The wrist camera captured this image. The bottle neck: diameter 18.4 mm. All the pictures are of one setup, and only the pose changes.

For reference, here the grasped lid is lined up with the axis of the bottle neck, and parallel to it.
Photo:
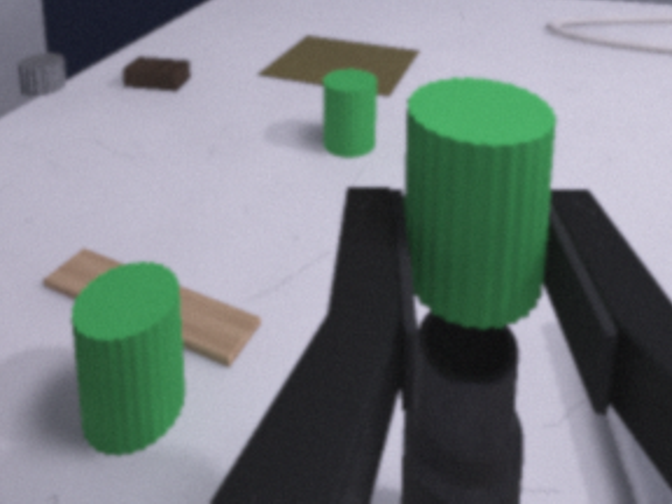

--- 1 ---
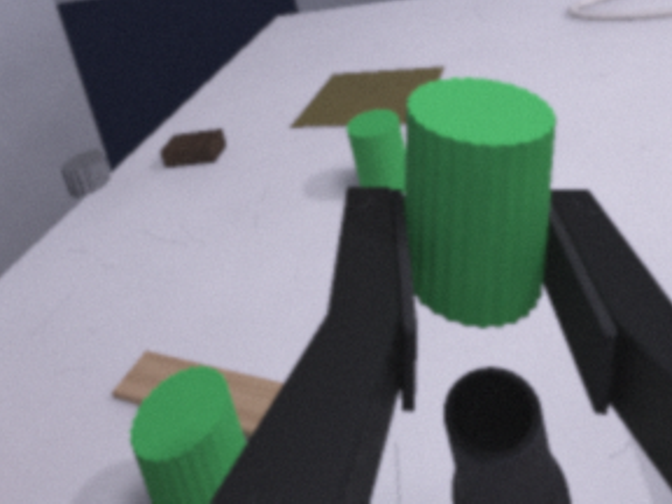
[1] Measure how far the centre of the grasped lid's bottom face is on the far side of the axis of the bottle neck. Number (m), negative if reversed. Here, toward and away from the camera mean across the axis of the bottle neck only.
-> 0.0008

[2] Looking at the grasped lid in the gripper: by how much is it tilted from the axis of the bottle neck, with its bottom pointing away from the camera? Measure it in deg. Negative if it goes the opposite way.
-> 0

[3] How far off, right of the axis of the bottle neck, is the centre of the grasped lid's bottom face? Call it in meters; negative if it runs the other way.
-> 0.0017
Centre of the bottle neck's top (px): [491, 409]
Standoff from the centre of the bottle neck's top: 0.0289 m

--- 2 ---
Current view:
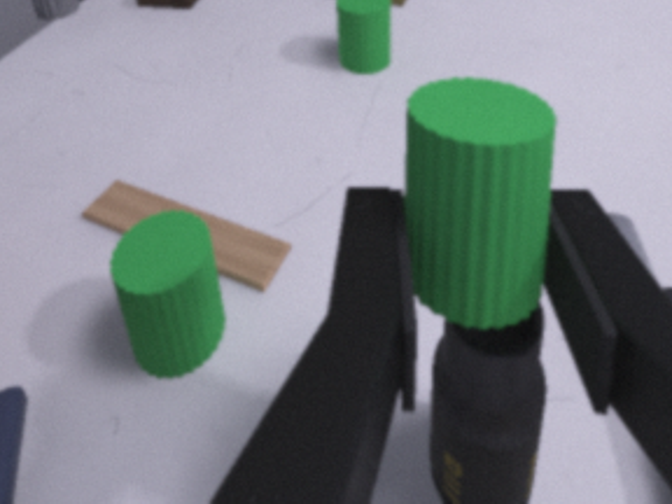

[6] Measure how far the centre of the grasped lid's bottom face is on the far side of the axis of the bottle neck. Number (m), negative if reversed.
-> -0.0024

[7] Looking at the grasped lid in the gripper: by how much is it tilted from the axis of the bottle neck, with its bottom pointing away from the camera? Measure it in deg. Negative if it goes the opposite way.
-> -12

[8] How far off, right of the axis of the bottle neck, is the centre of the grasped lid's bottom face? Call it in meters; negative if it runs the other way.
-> -0.0045
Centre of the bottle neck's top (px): [494, 308]
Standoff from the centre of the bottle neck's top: 0.0114 m

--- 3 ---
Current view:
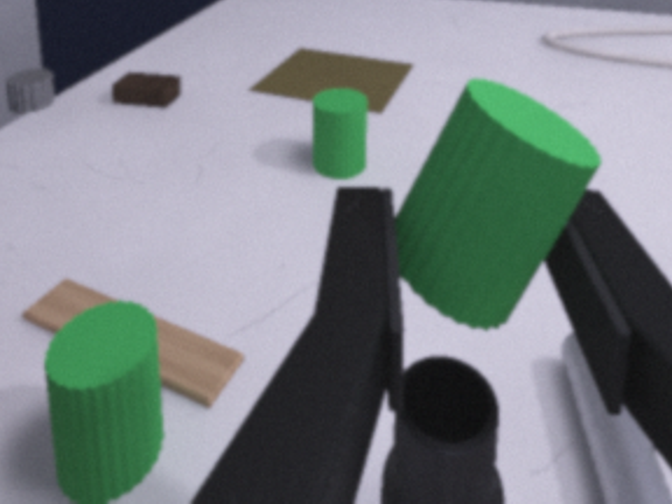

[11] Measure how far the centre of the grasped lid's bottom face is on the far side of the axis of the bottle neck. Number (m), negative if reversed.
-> 0.0049

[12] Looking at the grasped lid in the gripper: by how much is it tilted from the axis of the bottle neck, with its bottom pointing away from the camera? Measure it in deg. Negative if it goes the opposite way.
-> -6

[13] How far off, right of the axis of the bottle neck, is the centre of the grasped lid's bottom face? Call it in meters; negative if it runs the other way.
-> -0.0007
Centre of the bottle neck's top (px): [446, 399]
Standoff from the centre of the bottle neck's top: 0.0222 m
